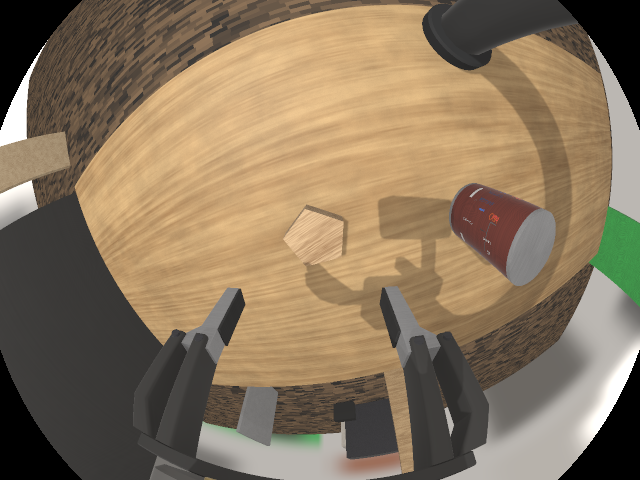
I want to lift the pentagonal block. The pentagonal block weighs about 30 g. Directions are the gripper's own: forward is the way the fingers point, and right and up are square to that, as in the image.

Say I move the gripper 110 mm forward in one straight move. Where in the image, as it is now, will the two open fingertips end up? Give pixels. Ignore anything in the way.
(277, 231) and (356, 229)

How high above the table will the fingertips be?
7 mm

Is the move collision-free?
Yes

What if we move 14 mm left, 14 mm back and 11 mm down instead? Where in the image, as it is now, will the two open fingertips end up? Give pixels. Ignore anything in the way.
(221, 322) and (359, 327)

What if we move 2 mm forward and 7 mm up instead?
(241, 286) and (381, 285)

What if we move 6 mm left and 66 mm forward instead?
(260, 249) and (356, 248)

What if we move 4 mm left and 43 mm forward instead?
(255, 262) and (362, 261)
